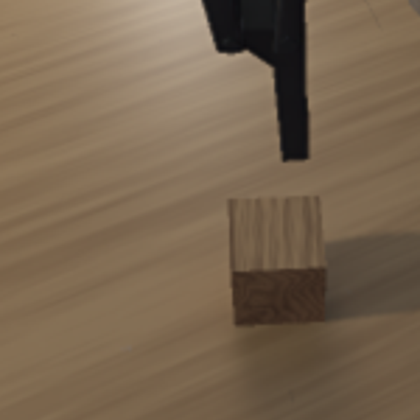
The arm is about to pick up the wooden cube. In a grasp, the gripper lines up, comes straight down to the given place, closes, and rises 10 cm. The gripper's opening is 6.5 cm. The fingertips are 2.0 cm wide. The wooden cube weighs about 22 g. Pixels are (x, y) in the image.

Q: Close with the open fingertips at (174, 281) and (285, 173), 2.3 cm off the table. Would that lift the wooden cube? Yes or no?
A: No
